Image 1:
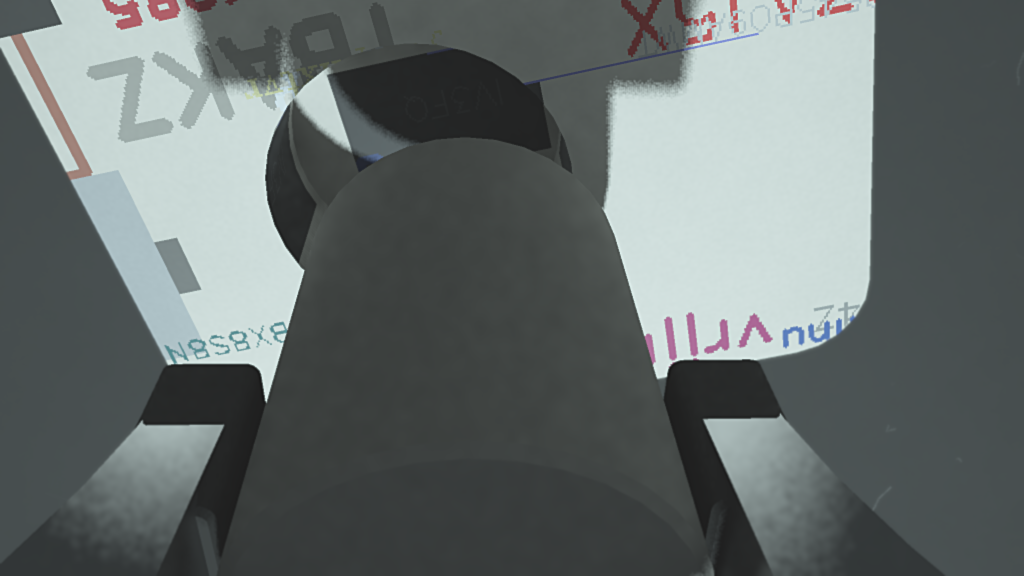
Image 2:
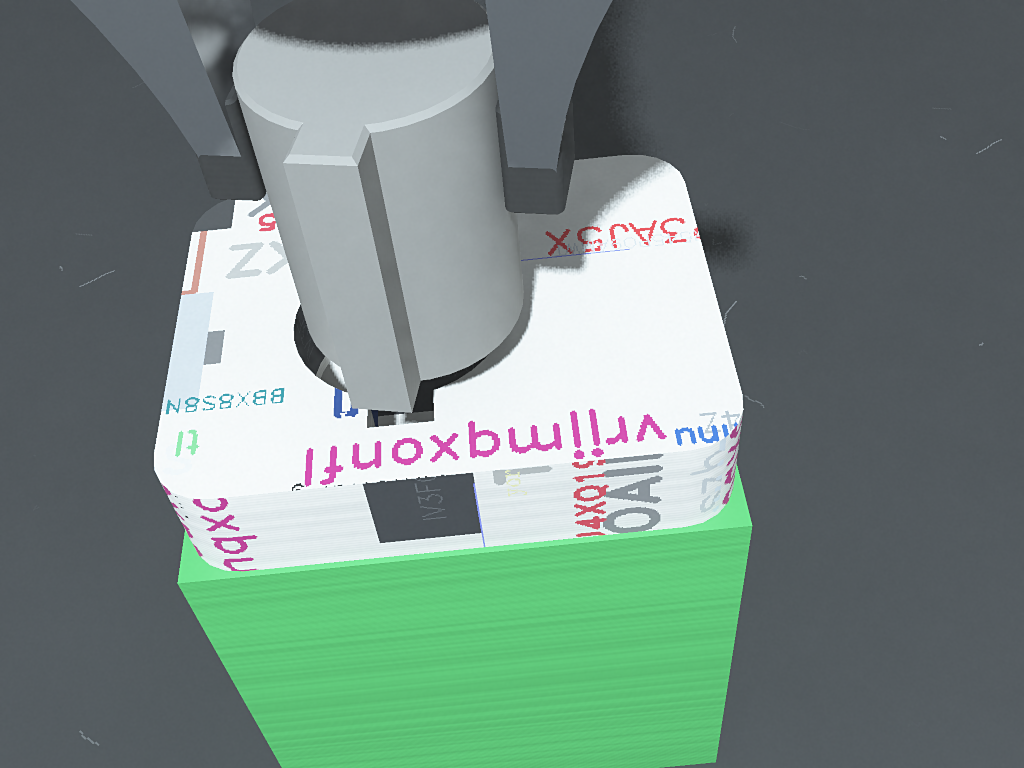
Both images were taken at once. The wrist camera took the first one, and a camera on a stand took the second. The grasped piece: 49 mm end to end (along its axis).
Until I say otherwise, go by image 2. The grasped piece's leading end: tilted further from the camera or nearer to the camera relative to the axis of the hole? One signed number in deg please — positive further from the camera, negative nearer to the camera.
0
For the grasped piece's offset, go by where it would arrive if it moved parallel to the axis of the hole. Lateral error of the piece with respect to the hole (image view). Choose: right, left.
Right
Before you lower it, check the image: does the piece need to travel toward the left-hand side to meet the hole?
Yes
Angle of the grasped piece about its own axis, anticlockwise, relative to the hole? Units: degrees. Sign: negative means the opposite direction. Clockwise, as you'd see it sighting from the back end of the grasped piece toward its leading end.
-13
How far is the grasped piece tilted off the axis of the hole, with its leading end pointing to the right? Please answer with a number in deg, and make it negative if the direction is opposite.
0
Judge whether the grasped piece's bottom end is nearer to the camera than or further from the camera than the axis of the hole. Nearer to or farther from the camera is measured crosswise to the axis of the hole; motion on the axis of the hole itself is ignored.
nearer
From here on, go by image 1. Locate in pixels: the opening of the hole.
(421, 194)
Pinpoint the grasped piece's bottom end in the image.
(466, 278)
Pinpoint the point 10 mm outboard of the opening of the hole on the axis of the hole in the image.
(417, 233)
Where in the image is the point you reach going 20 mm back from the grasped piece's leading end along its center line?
(466, 383)
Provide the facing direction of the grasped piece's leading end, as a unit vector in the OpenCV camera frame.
[-0.05, -0.54, 0.84]
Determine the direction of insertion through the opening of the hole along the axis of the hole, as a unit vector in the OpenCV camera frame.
[-0.05, -0.54, 0.84]
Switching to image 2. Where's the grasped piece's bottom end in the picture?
(415, 302)
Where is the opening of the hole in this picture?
(399, 316)
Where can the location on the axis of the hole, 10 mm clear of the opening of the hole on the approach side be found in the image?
(391, 275)
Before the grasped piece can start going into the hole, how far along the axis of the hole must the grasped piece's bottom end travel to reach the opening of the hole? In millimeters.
10 mm
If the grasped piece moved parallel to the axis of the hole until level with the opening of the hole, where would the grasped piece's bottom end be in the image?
(423, 342)
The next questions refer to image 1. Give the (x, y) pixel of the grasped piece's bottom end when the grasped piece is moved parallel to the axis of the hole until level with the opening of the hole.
(465, 237)
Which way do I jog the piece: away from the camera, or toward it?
toward
